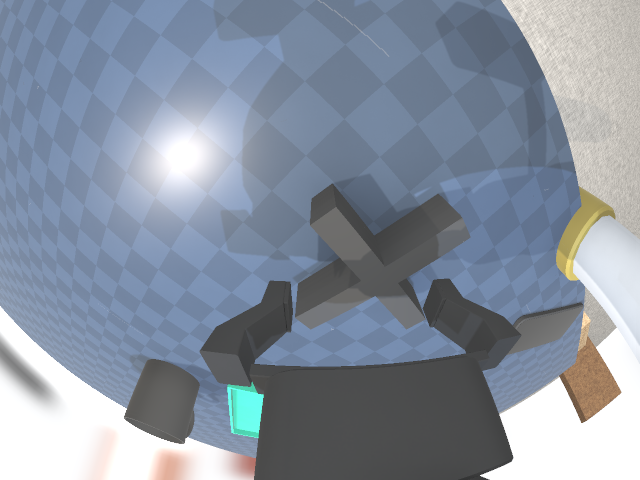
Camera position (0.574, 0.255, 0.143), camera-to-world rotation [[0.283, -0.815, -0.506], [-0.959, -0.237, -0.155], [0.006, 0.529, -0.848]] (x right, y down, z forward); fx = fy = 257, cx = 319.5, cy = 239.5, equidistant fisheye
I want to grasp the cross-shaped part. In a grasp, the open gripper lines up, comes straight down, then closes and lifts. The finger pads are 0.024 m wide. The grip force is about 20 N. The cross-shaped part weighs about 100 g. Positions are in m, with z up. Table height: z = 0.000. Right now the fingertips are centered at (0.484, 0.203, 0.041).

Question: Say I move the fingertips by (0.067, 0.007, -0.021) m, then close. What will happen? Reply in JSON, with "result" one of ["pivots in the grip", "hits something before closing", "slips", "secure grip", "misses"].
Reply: {"result": "misses"}
